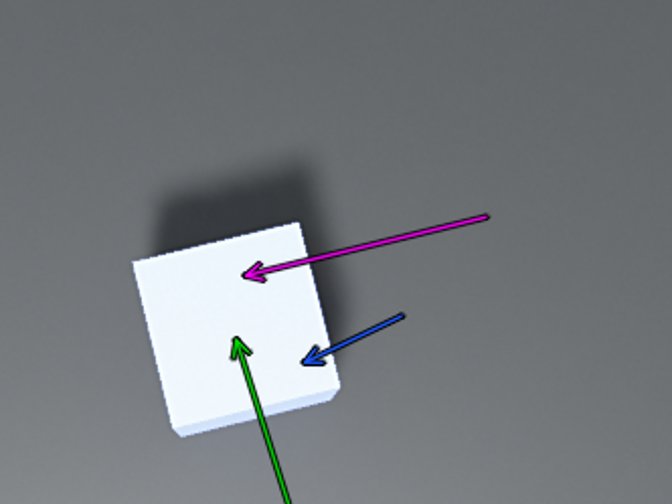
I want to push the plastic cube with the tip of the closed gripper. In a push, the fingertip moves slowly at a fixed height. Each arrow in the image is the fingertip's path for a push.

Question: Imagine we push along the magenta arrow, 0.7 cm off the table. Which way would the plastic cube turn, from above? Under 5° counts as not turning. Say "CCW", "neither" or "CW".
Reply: CCW
